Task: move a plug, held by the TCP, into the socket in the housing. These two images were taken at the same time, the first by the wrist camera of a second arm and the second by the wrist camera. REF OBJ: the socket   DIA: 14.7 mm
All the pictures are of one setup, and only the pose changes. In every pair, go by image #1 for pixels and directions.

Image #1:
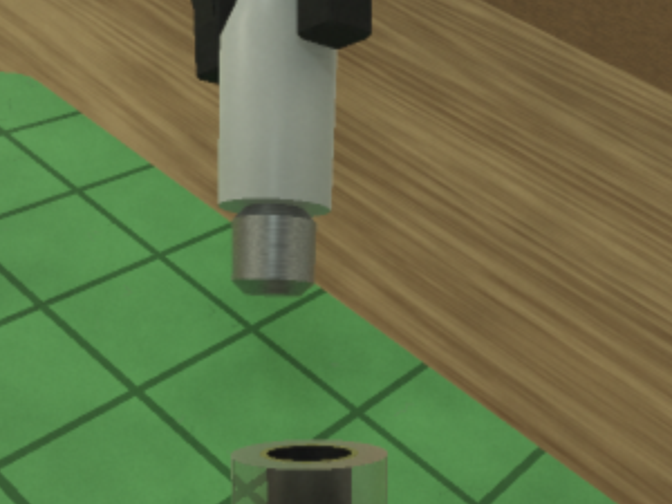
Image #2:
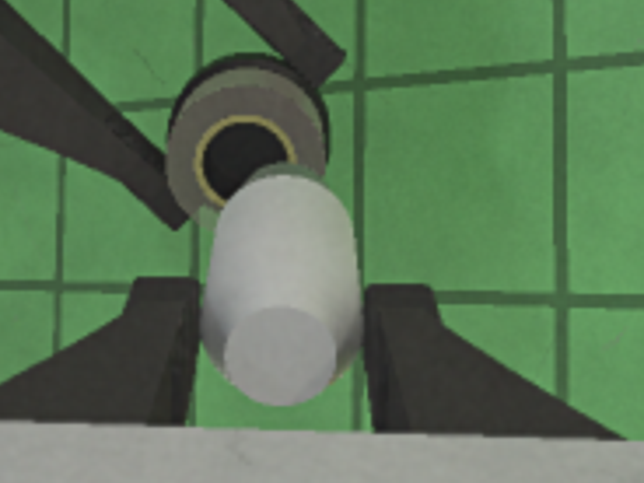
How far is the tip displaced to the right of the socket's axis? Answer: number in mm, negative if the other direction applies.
-5.8

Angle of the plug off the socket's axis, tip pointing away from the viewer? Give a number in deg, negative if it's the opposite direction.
-2

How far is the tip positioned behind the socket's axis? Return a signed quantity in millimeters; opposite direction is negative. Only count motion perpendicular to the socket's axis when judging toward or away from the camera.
+4.2

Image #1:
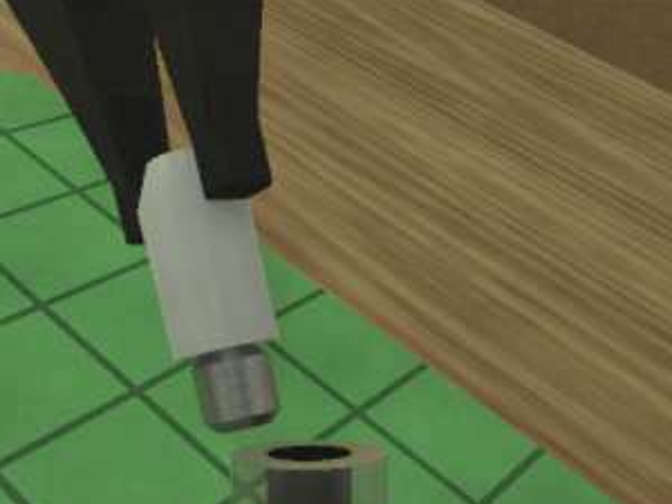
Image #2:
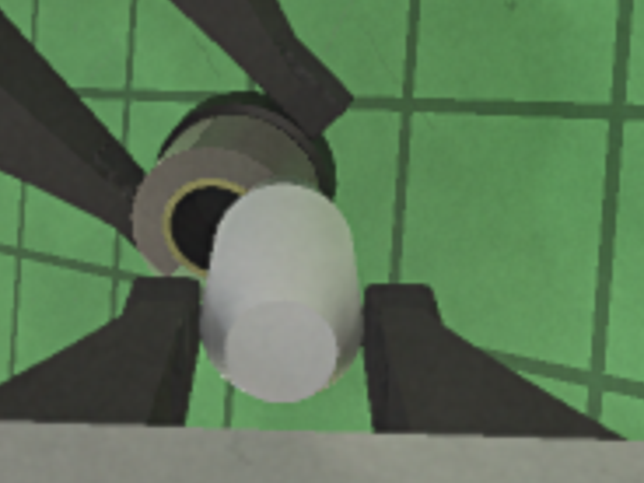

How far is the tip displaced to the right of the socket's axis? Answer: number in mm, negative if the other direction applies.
-11.0

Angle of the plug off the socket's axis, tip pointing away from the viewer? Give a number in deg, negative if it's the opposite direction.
-5

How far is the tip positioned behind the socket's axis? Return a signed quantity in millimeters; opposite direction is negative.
+5.7

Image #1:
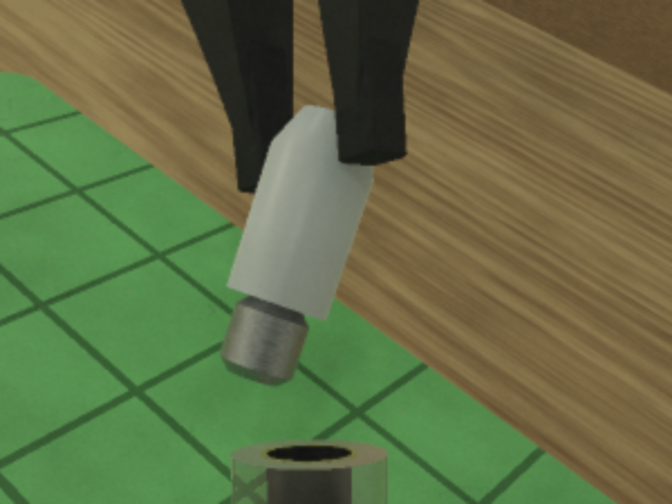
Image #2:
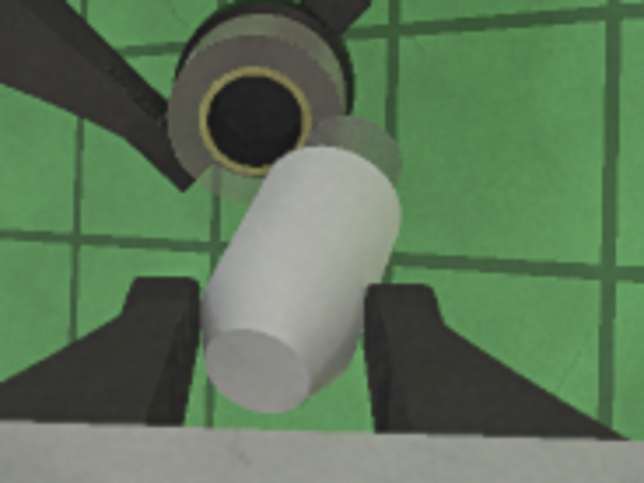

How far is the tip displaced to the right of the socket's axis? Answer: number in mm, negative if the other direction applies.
-9.8

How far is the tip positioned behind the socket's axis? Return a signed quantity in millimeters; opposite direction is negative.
+11.9

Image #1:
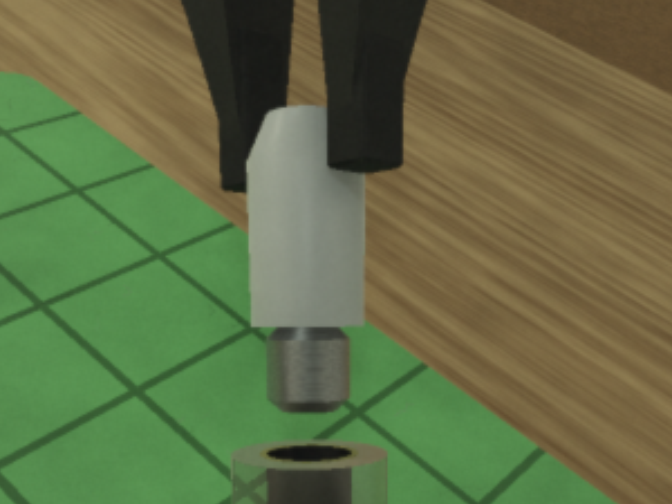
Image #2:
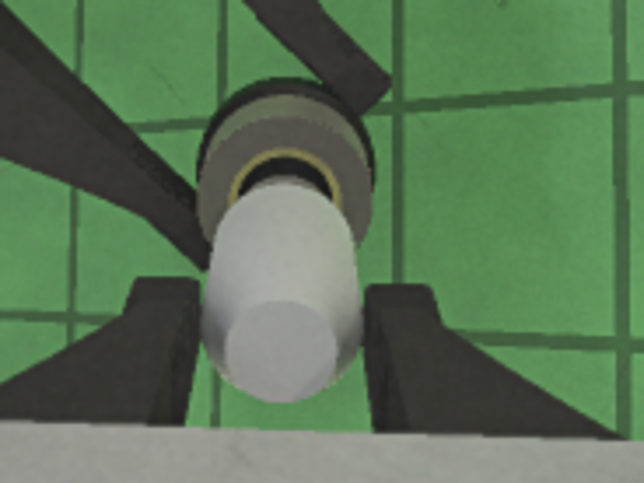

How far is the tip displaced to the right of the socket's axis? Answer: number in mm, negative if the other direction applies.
0.0

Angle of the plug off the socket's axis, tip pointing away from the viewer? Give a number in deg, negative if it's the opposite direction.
0

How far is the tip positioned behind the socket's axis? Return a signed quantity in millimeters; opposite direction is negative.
0.0

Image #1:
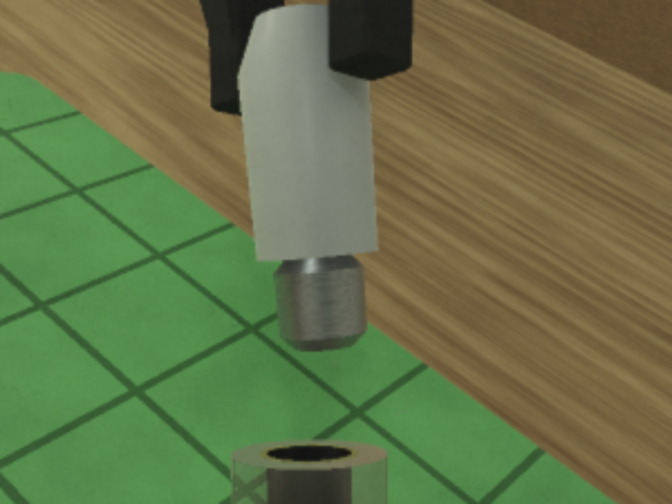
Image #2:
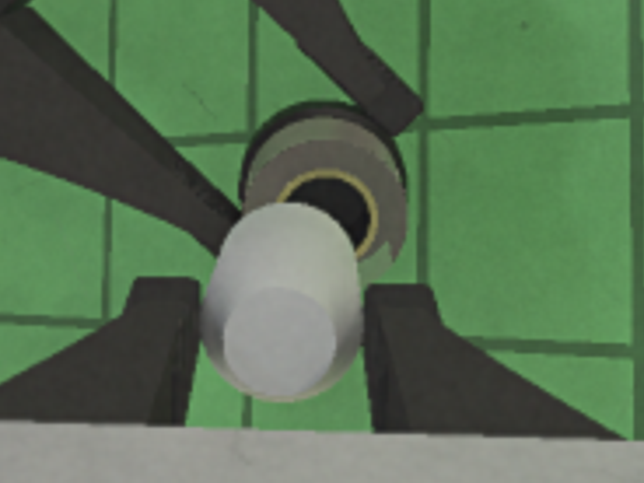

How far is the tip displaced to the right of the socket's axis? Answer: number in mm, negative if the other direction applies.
+2.7

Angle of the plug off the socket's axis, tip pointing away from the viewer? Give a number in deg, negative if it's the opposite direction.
+6

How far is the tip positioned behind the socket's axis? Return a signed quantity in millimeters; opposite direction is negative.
-5.3

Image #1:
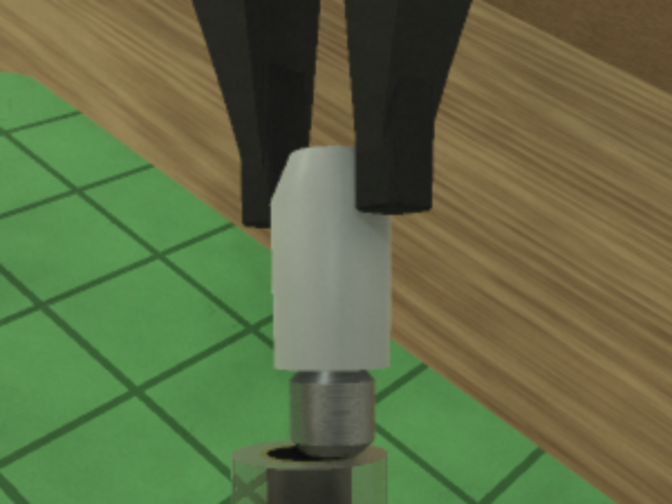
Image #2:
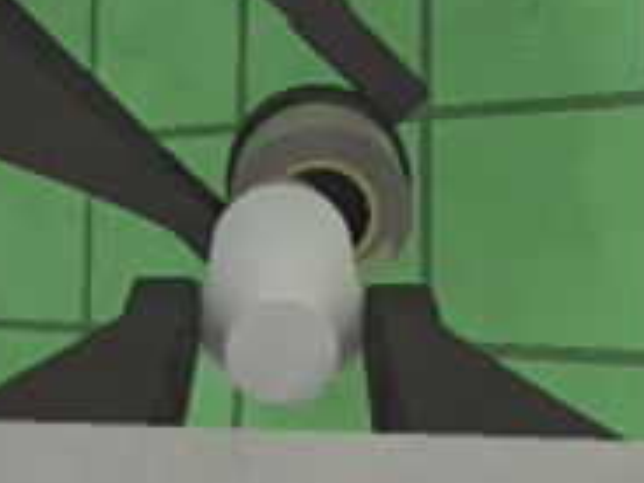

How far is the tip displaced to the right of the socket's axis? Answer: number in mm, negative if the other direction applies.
+4.0

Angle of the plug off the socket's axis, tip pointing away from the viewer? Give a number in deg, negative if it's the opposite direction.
0

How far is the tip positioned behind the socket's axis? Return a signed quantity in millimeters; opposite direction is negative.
-4.1
